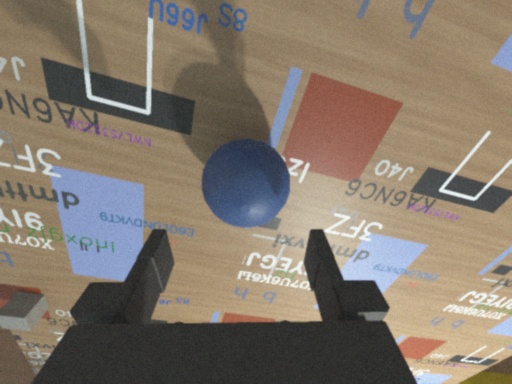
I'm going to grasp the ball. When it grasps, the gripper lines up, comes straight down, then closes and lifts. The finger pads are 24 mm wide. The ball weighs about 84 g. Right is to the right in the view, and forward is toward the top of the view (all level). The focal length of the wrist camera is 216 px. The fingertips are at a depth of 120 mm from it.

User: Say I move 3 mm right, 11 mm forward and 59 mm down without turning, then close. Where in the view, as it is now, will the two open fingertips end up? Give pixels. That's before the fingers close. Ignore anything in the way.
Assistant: (196, 178) and (294, 179)

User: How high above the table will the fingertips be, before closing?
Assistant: 26 mm

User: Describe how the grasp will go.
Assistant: It's held firmly, and lifts cleanly.

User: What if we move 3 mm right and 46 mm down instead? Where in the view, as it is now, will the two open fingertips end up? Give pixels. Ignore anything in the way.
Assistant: (194, 200) and (295, 201)

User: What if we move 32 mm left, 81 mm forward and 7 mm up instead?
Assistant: (12, 84) and (246, 89)

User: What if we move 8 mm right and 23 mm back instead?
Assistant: (192, 273) and (314, 272)

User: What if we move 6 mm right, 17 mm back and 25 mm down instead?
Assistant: (195, 238) and (303, 238)

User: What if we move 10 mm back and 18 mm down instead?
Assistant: (183, 237) and (298, 237)

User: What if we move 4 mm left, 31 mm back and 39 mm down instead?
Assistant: (189, 238) and (285, 238)
